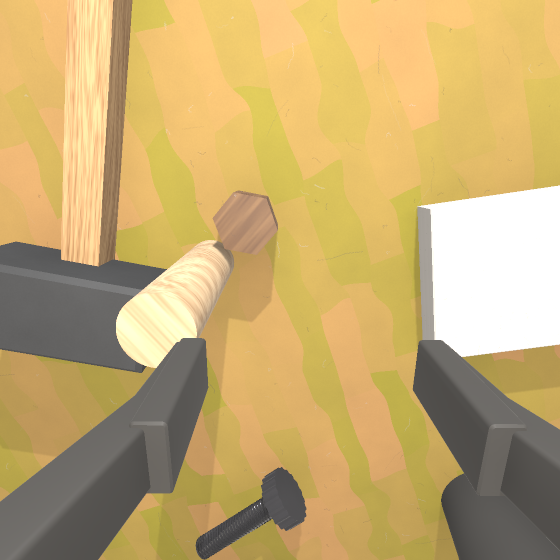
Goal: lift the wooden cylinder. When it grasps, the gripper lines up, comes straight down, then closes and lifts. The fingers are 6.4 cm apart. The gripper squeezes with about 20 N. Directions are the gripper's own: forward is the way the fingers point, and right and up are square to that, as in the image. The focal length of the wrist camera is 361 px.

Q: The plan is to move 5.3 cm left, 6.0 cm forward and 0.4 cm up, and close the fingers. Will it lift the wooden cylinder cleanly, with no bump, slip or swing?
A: Yes.

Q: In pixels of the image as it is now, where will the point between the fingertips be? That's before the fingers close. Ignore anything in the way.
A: [186, 291]

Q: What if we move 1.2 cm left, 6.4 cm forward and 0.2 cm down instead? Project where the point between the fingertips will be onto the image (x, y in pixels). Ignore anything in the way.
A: [274, 300]

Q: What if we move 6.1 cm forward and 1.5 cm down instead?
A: [299, 328]
